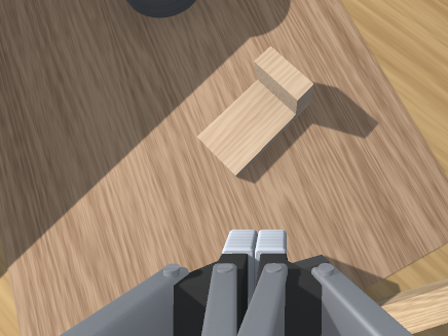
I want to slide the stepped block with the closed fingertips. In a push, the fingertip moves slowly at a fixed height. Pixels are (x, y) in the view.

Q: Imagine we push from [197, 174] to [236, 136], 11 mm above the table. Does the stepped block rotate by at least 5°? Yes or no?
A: No
